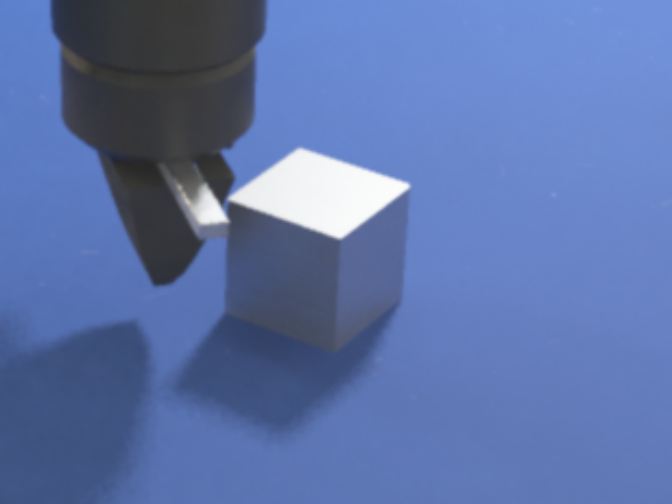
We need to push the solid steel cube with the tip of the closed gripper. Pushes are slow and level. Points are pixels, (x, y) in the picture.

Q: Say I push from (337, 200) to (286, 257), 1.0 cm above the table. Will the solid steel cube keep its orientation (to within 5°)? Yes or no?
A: No
